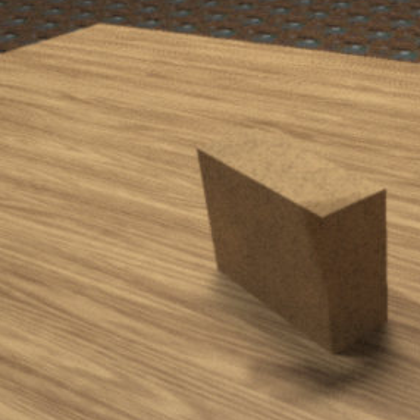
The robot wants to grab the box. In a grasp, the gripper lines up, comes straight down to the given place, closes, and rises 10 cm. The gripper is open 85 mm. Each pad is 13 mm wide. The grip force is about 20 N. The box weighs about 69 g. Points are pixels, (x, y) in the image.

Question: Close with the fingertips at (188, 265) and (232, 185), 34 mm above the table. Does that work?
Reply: No
